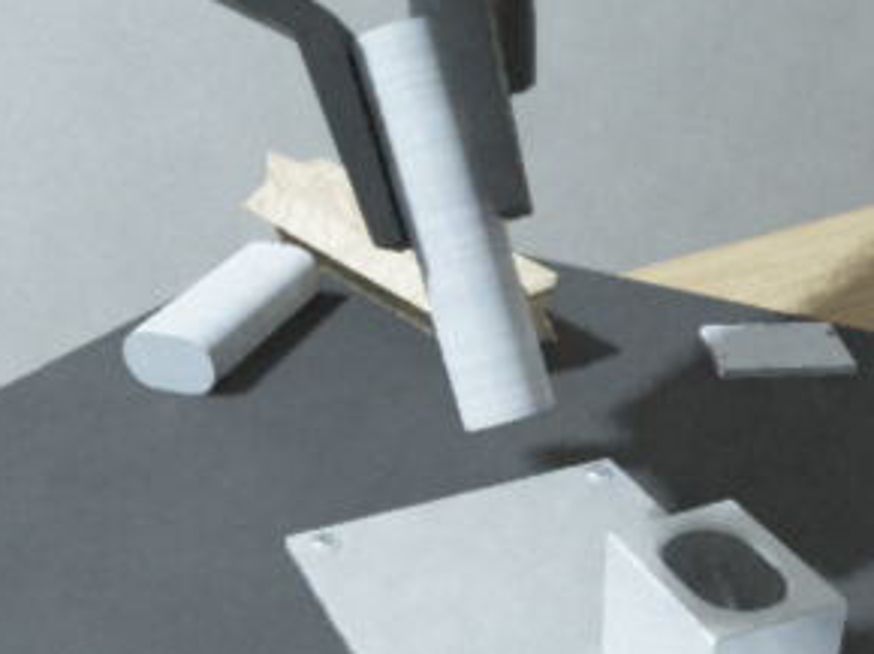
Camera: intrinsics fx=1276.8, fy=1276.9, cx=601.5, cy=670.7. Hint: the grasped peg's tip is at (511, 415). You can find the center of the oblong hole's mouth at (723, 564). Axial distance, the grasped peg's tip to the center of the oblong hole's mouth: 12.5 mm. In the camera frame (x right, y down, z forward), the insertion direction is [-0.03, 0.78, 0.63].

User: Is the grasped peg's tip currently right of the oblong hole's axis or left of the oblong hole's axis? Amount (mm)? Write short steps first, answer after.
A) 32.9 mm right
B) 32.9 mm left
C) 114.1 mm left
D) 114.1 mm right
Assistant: Lower end at (511, 415), oblong hole at (723, 564)
Gap along the axis ≈ 12.5 mm
Pushed straight in, it lands at (512, 485)
Its miss has a component of 214.0 px left
Scale that way ≈ 6.51 px/mm
Offset = 214.0 / 6.51 = 32.9 mm
Answer: B

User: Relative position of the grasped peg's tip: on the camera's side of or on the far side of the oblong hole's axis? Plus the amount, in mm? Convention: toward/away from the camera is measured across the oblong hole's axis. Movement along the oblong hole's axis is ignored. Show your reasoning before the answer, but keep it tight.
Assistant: Lower end at (511, 415), oblong hole at (723, 564)
Gap along the axis ≈ 12.5 mm
Pushed straight in, it lands at (512, 485)
Its miss has a component of 70.5 px away from the camera
Scale that way ≈ 3.51 px/mm
Offset = 70.5 / 3.51 = 20.1 mm
Answer: Far side, 20.1 mm

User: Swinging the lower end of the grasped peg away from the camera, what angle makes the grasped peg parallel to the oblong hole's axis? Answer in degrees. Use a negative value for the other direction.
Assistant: 23

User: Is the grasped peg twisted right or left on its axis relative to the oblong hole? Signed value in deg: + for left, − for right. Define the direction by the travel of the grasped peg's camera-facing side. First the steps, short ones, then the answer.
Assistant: Across its lower end, its midline runs from (469, 426) to (553, 403)
Matched to the oblong hole, that would run from (471, 427) to (549, 403)
So it's rolled about 26° left
Answer: 26

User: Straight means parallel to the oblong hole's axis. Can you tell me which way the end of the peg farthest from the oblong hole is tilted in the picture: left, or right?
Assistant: Left

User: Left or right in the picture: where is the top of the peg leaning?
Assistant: Left

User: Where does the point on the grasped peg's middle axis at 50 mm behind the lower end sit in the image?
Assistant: (412, 72)

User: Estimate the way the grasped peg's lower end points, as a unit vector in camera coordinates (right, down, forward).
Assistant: [0.26, 0.93, 0.27]

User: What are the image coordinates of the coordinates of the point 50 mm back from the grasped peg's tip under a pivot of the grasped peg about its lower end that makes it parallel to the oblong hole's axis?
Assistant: (504, 65)
